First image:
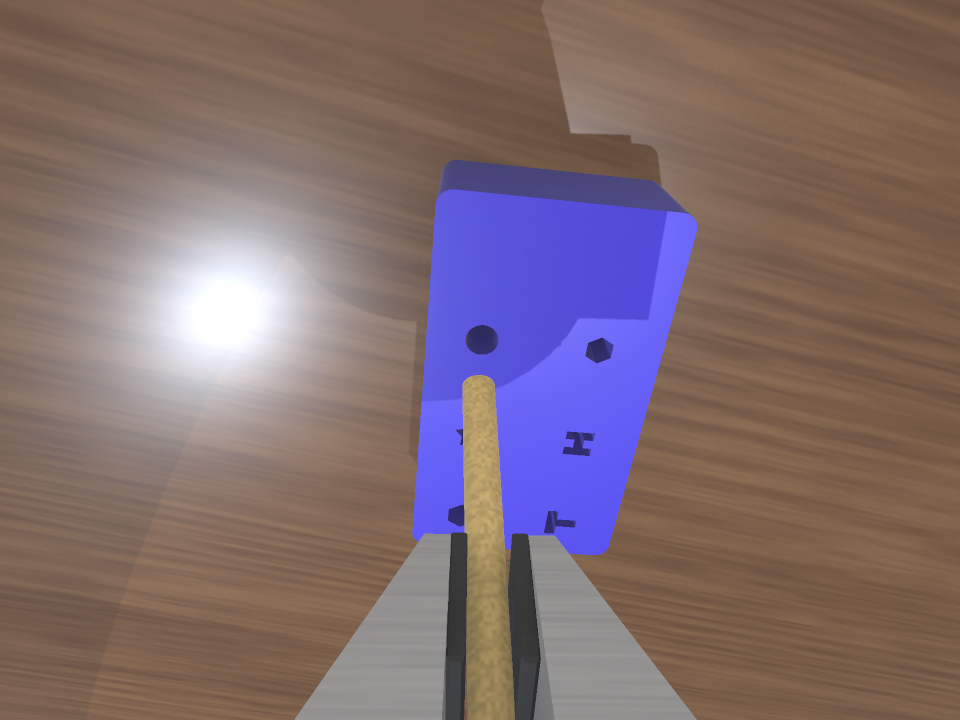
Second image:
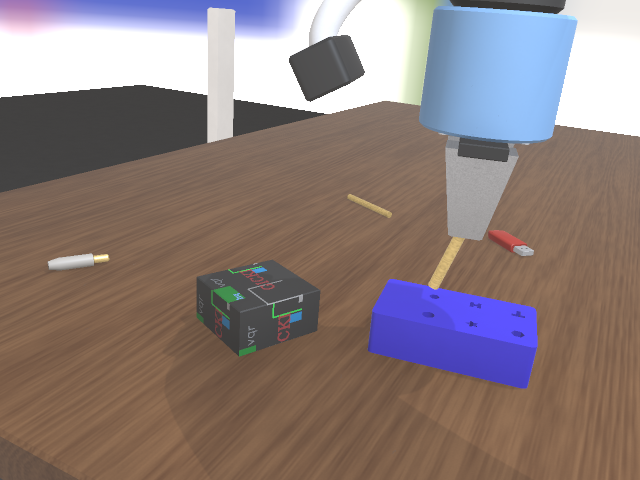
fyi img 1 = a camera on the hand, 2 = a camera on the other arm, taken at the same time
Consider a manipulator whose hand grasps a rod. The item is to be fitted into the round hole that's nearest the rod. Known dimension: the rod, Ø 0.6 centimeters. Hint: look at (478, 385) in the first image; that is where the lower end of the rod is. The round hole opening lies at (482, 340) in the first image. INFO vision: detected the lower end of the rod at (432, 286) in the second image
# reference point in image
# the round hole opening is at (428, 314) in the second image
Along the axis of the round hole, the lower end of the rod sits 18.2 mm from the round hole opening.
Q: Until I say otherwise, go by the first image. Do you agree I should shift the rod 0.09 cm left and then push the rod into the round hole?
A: No. That move goes the wrong way. Swing the rod's back end 17° towards the camera, pivoting on its tip. Shift the rod 0.09 cm right. Then guide it straight in.
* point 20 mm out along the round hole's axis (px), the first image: (483, 390)
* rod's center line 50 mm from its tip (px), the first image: (489, 675)
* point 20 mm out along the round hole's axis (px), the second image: (433, 283)
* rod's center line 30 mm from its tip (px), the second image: (457, 240)
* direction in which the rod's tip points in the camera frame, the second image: [-0.37, 0.85, 0.38]
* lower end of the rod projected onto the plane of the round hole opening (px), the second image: (428, 315)
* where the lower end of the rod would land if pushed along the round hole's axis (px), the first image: (478, 340)
